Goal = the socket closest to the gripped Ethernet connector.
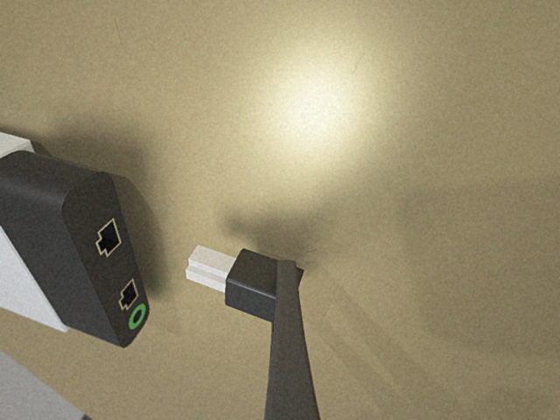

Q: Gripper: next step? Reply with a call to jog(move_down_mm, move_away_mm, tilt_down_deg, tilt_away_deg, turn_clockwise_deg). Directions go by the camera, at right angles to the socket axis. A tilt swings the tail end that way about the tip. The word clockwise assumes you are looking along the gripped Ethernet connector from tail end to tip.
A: jog(0.9, 3.1, -2, -3, 3)
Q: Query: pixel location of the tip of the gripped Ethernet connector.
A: (193, 261)
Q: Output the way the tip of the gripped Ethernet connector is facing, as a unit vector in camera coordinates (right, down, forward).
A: [-0.94, -0.30, 0.15]
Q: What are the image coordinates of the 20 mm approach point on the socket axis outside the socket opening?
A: (156, 252)
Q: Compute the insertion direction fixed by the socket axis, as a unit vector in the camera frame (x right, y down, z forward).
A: [-0.95, -0.25, 0.19]
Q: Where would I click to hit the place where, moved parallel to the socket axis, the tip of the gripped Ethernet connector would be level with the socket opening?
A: (106, 233)
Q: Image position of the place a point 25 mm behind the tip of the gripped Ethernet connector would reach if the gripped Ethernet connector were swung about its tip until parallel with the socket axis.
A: (260, 283)
